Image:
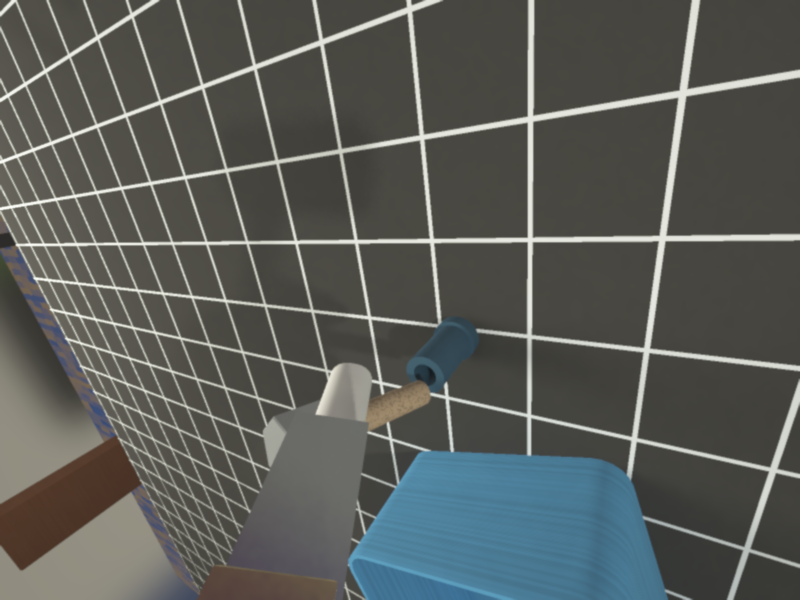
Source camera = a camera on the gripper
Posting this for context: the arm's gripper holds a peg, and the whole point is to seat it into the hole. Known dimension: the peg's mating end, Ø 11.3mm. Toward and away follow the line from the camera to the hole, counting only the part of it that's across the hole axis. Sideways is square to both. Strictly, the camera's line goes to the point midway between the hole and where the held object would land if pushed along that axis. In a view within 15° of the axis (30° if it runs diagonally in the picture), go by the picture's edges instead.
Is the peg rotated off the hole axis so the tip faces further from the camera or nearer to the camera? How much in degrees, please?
1.6° further
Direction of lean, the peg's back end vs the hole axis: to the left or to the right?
Left
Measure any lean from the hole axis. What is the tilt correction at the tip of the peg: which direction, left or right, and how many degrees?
Left, 19.4°
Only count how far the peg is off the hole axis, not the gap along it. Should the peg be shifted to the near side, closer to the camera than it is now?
Yes
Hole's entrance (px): [424, 375]
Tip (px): [421, 392]
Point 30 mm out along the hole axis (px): [391, 414]
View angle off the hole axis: 43.0°
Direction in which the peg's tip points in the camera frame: [0.71, -0.14, 0.69]
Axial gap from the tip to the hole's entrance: 5.9 mm
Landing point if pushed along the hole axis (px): [426, 385]
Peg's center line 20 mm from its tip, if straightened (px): [399, 419]
